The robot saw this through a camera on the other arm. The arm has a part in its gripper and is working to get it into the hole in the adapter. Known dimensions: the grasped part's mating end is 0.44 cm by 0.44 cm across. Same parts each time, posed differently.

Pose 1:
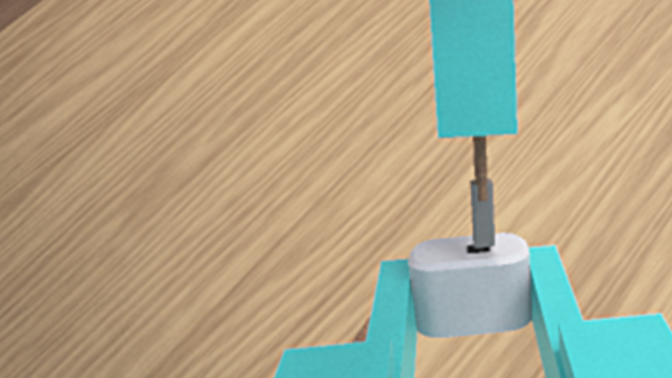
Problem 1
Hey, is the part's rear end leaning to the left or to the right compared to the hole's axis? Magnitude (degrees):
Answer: 2° right
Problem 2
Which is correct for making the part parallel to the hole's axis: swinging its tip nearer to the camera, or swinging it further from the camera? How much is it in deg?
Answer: 3° further
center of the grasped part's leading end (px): [484, 243]
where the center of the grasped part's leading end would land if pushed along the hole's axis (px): [484, 252]

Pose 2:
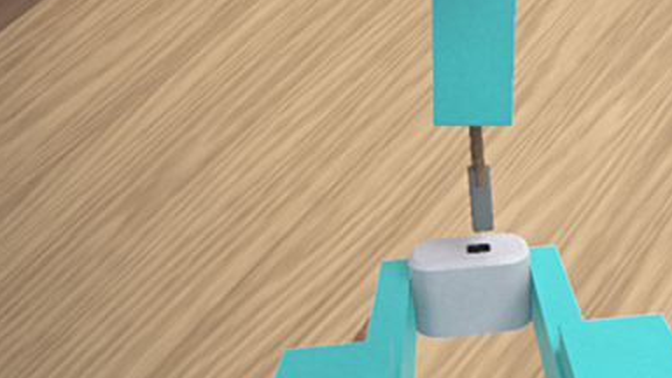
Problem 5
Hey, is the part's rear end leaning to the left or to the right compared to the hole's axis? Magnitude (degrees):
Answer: 0°
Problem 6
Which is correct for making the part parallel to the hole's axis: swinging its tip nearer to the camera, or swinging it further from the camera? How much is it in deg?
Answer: 0°
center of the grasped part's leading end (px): [483, 228]
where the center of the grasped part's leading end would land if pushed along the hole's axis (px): [484, 248]

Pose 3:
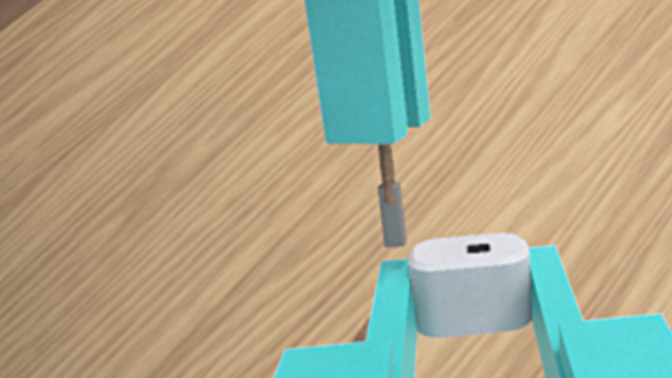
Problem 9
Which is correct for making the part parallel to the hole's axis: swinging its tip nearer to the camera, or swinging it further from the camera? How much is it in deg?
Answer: 4° further
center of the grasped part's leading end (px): [395, 244]
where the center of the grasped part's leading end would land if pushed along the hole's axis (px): [396, 248]

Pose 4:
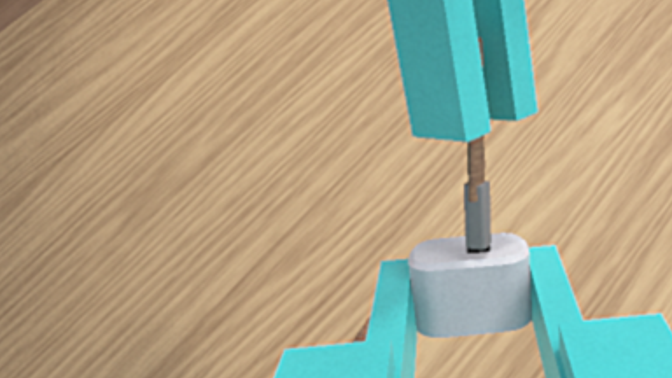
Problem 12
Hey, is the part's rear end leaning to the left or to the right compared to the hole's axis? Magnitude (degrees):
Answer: 3° right
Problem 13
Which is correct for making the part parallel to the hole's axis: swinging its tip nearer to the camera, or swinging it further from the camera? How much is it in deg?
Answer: 4° further
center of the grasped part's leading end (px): [478, 245]
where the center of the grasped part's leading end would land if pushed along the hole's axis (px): [479, 255]

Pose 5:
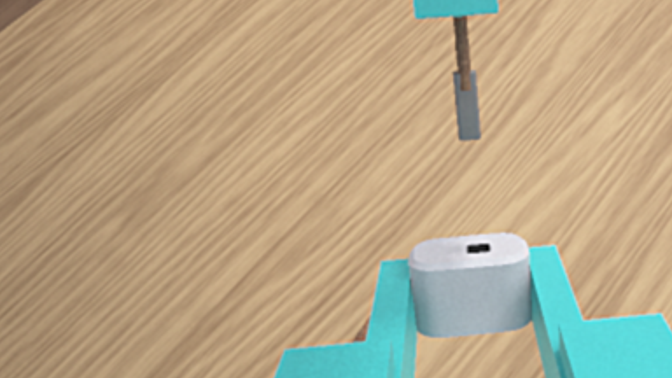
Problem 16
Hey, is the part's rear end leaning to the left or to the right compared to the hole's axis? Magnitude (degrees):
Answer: 0°
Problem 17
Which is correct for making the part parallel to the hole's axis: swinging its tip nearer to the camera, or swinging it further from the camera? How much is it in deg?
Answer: 0°
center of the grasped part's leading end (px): [469, 137]
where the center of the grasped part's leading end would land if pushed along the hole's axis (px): [478, 248]

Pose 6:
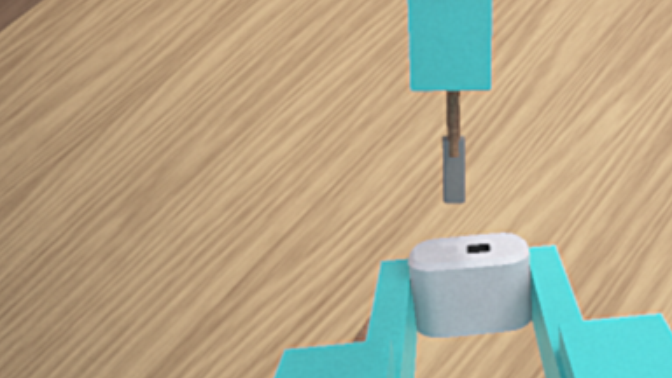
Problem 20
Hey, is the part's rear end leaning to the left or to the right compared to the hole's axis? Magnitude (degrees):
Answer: 4° right
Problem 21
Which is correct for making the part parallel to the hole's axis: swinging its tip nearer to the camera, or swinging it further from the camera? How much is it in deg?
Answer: 1° nearer
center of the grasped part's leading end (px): [454, 200]
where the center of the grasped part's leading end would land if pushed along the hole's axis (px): [458, 249]

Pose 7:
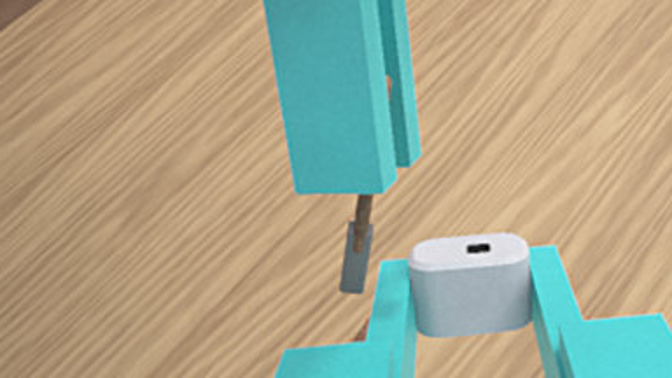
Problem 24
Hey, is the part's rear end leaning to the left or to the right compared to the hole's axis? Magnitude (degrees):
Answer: 15° right
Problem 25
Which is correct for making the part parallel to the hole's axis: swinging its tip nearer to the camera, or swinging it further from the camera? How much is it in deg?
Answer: 13° nearer
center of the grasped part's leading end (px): [351, 286]
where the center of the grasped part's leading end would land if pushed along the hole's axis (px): [352, 291]
